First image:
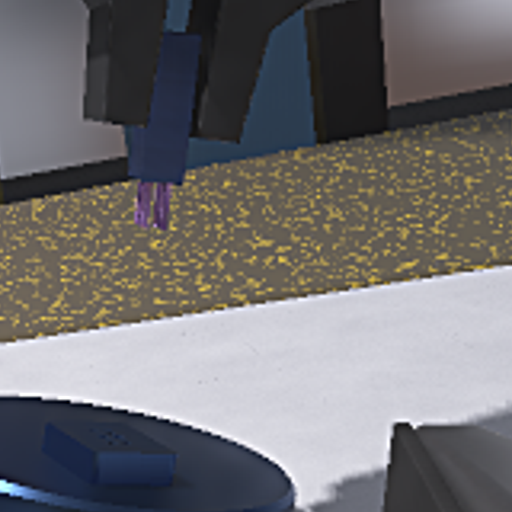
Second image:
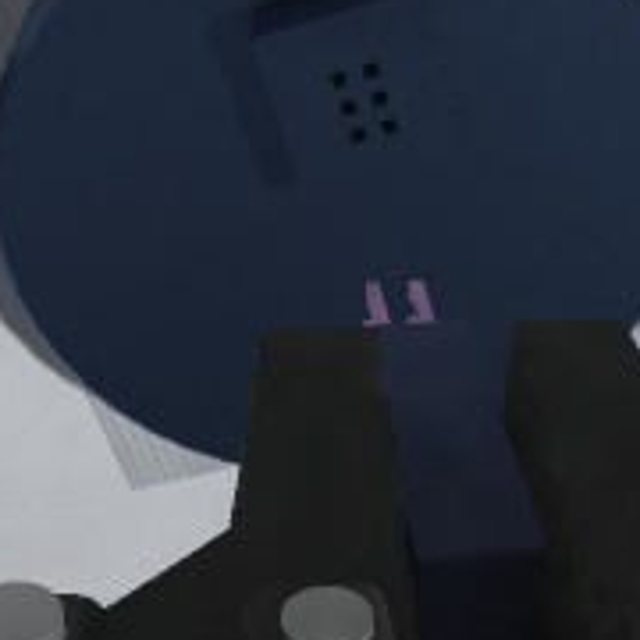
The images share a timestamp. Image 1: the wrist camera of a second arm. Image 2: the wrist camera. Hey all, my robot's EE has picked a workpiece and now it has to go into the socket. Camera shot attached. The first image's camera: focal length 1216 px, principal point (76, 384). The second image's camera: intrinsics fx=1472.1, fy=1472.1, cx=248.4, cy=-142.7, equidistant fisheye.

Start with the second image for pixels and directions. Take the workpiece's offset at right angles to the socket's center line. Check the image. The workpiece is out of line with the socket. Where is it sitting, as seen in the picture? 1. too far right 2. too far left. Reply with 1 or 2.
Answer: 2
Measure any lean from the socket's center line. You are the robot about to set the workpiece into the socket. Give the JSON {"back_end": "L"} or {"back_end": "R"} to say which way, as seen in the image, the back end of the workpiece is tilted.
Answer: {"back_end": "R"}
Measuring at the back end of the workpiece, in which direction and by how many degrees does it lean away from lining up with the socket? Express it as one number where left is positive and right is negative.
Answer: -4°
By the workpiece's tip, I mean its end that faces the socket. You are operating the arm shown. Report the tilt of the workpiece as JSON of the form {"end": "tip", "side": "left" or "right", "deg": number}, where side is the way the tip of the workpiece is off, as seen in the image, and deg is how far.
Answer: {"end": "tip", "side": "left", "deg": 4}
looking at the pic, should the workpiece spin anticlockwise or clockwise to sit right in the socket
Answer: anticlockwise
